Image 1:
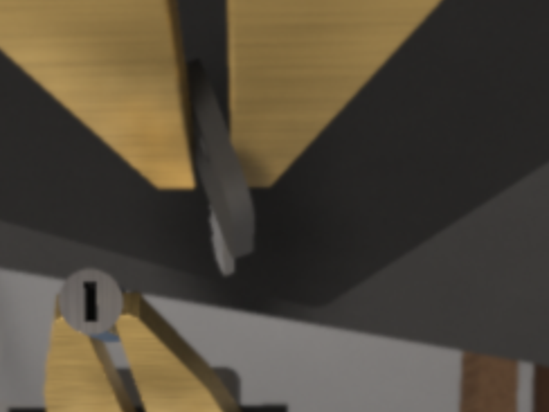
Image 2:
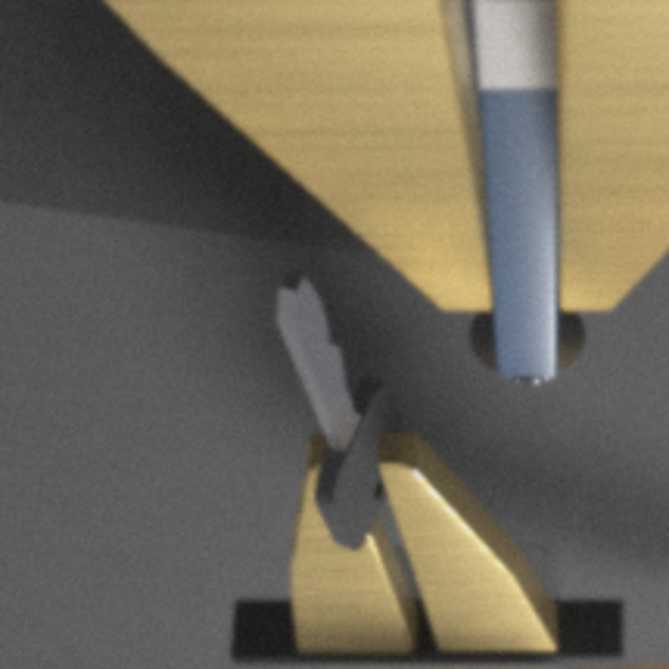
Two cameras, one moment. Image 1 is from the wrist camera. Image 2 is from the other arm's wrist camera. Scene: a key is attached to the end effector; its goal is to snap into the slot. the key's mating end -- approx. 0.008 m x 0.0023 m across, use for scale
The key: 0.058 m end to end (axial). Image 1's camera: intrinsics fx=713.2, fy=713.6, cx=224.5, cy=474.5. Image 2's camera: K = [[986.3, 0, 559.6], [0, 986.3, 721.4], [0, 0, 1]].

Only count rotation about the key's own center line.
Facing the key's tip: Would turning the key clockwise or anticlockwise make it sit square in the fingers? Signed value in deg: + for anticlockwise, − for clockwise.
20

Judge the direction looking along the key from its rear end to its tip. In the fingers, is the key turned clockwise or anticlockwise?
Anticlockwise

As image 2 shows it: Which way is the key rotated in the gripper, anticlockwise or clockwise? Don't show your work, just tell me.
Clockwise

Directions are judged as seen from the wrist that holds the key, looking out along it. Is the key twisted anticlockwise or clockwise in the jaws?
Anticlockwise
